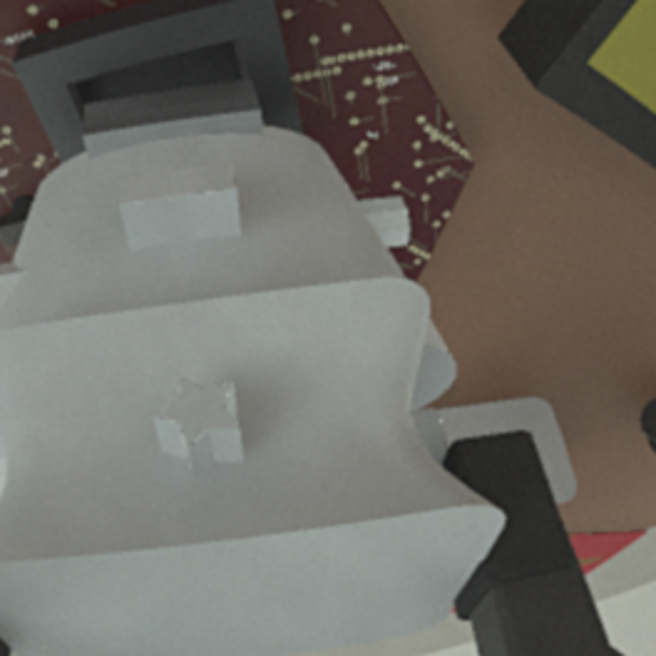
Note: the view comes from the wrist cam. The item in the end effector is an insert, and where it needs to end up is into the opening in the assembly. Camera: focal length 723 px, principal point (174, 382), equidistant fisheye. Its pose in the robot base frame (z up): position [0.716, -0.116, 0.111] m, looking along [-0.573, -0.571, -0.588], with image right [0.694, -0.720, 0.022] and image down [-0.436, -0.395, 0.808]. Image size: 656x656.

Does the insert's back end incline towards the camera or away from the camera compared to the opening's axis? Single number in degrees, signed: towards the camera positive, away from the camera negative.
1

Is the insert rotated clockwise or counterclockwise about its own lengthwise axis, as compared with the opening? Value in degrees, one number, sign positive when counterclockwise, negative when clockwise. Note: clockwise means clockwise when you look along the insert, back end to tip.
-8

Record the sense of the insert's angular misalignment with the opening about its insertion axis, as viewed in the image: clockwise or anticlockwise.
clockwise

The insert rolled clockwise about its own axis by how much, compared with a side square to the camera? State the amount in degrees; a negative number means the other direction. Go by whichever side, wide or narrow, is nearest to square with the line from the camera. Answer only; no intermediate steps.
-2

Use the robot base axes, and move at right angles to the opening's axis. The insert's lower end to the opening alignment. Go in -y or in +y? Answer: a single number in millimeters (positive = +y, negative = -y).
1

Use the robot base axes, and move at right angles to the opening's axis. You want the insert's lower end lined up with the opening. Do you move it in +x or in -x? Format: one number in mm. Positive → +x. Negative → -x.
0

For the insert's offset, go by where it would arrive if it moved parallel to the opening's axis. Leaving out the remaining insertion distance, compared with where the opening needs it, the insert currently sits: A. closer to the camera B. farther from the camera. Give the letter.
B

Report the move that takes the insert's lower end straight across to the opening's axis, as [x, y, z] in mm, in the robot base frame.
[0.4, 1.0, 0.0]

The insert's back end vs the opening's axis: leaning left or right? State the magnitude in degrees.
Right, 2 deg

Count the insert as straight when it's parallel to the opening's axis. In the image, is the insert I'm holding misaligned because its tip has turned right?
No

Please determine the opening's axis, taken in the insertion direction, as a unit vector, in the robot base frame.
[0.00, 0.00, -1.00]
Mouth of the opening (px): (174, 130)
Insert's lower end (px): (178, 153)
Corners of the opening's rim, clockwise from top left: (73, 87), (233, 45), (267, 172), (125, 204)
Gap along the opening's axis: 5 mm
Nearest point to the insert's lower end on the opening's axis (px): (175, 148)
